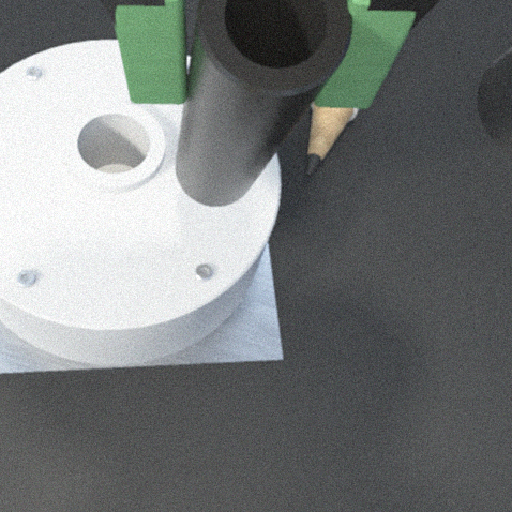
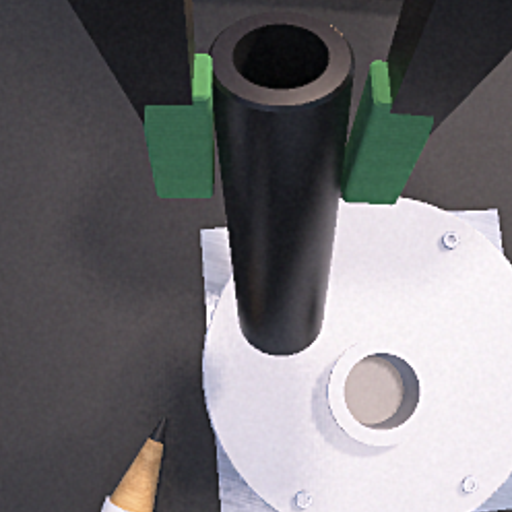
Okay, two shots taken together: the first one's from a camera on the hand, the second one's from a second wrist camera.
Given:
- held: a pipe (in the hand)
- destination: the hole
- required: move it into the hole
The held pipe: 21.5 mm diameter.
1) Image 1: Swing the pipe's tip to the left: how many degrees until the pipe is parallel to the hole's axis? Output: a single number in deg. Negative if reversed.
0.0
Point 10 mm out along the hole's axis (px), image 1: (112, 122)
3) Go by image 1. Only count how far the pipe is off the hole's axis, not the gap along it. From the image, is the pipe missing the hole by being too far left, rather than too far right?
No
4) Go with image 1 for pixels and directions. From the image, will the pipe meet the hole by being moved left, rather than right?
Yes
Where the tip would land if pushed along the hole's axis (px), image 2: (281, 322)
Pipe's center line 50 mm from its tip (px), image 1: (239, 107)
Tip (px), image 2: (280, 316)
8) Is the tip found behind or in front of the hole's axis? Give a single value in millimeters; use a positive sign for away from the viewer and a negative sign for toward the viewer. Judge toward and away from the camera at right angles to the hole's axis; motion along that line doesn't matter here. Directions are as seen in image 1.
-18.6
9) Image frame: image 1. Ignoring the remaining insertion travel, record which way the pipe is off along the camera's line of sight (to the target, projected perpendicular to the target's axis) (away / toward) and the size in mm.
Toward, 18.6 mm
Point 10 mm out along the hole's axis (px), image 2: (387, 392)
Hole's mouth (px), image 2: (382, 391)
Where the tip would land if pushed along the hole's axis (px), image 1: (208, 202)
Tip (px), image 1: (215, 166)
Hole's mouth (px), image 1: (113, 142)
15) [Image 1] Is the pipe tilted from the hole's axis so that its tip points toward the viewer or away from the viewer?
Away
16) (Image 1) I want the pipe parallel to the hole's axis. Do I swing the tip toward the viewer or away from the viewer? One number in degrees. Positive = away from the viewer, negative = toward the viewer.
-20.2
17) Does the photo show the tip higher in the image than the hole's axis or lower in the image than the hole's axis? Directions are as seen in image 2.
Higher
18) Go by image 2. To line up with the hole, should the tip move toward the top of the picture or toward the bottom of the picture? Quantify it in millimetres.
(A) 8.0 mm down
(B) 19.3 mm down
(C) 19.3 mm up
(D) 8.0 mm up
B
